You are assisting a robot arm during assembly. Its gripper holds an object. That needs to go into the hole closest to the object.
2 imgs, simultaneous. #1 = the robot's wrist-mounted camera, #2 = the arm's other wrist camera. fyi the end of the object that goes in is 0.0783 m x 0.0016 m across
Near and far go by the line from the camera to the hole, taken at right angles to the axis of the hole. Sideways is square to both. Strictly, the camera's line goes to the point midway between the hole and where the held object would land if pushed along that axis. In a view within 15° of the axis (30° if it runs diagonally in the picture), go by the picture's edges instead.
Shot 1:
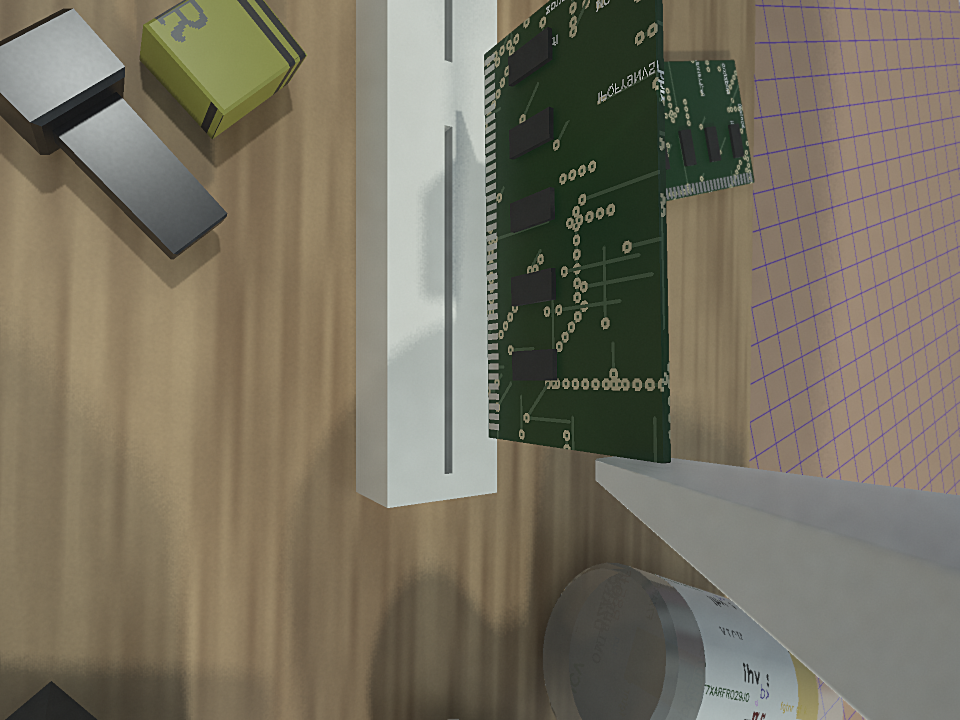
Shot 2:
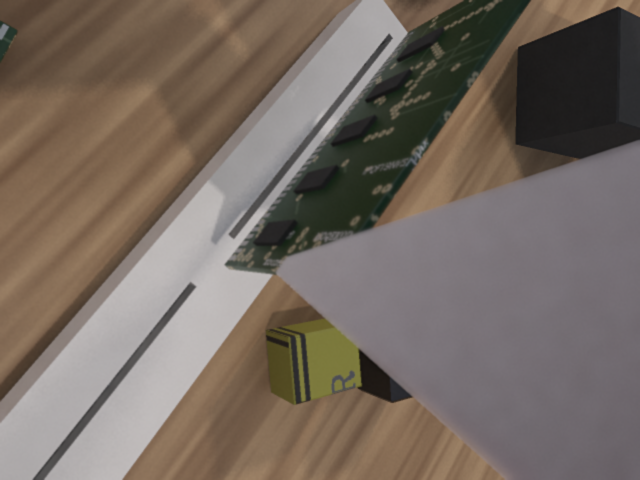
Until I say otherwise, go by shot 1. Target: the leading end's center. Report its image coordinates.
x=489, y=245
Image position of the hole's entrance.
x=448, y=299
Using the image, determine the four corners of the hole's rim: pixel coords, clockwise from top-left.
x=444, y=131, x=452, y=133, x=452, y=467, x=444, y=467
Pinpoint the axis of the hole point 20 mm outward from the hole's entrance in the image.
x=497, y=291
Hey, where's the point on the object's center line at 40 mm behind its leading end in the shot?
x=638, y=195
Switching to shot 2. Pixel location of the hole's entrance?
x=318, y=126
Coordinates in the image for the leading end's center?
x=327, y=139
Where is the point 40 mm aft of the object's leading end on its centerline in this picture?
x=444, y=96
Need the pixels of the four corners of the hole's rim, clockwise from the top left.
x=386, y=36, x=390, y=41, x=237, y=235, x=231, y=230
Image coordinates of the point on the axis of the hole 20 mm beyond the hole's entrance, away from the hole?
x=361, y=109
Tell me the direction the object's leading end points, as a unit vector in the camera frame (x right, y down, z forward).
[-0.49, 0.01, 0.87]
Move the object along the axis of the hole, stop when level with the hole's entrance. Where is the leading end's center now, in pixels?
x=296, y=150
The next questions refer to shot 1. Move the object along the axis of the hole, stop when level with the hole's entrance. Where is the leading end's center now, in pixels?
x=451, y=256
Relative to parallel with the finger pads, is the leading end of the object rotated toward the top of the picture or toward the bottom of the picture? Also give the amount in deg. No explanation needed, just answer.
Down, 1°
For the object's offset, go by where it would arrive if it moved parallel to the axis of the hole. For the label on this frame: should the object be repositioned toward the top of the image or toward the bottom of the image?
Bottom
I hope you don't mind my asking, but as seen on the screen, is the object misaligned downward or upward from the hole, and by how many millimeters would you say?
Upward, 9.2 mm
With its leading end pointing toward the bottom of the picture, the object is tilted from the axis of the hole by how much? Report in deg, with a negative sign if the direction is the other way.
1
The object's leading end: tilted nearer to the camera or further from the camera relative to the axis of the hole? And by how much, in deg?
Nearer, 1°
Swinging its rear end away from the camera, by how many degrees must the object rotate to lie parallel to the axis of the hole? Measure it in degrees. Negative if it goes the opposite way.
-1
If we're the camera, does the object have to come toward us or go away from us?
toward us
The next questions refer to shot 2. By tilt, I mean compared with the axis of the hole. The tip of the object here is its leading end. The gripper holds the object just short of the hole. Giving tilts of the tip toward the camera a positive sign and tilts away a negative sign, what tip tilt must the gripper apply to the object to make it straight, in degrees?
+2°
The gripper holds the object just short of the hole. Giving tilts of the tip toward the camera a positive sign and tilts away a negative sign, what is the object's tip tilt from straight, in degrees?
-2°
